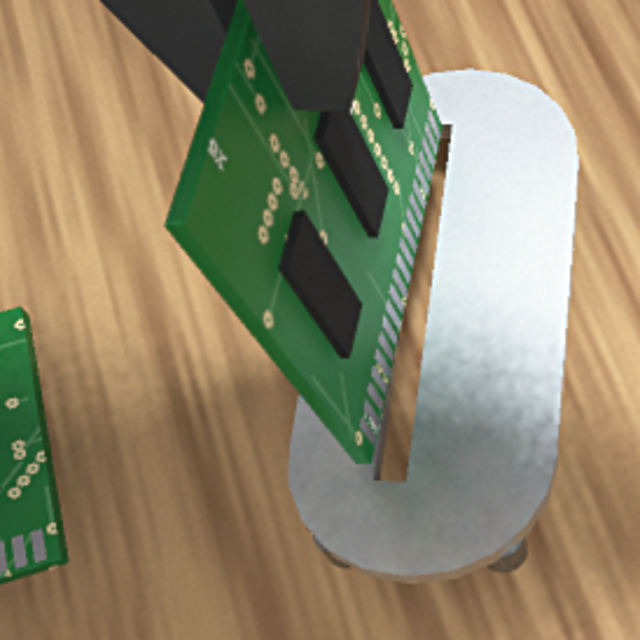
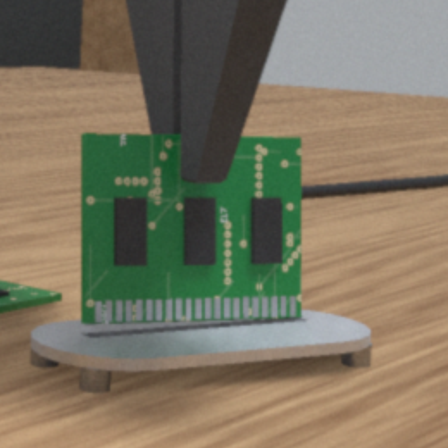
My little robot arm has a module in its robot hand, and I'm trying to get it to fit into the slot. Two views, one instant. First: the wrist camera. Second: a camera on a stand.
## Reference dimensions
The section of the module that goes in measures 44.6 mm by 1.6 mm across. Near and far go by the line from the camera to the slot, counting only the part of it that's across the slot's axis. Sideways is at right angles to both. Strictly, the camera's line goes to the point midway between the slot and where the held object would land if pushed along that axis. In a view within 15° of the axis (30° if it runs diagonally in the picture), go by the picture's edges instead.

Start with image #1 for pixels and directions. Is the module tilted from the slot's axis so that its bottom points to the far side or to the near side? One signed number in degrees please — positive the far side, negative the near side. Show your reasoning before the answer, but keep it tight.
If it were straight, the module would be seen about 40° from end-on
It's seen about 45° from end-on
Its back end leans 45 - 40 = 5° to the far side, so its bottom points to the near side
=> -5
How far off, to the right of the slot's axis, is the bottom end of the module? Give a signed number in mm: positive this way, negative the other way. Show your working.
Bottom at (403, 284), slot at (415, 289)
Gap along the axis ≈ 0.8 mm
Pushed straight in, it lands at (405, 289)
Its miss has a component of 10.0 px left
Scale that way ≈ 9.25 px/mm
Offset = 10.0 / 9.25 = 1.1 mm
=> -1.1
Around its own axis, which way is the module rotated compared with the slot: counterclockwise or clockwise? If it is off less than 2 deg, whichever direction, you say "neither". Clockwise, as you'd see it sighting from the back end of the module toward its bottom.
clockwise
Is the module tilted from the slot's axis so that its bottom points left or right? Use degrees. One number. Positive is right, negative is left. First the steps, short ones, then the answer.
Bottom at (403, 284)
20 mm back along its center line: (321, 133)
If it were straight, that would be at (349, 137)
The difference has a component of 25.5 px left
At about 11.29 px/mm, that's 25.5 / 11.29 = 2.3 mm
Its back end leans asin(2.3 / 20) = 7° that way, so its bottom points right
=> 7
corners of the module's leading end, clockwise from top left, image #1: (429, 131), (442, 130), (372, 462), (357, 462)
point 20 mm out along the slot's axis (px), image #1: (365, 145)
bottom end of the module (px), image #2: (194, 320)
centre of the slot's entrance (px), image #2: (198, 326)
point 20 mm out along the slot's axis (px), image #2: (204, 215)
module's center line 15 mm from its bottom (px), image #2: (194, 236)
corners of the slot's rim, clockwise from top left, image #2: (80, 333), (297, 316), (309, 320), (90, 338)
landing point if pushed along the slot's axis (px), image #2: (194, 325)
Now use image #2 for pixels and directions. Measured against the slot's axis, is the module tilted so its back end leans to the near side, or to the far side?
far side
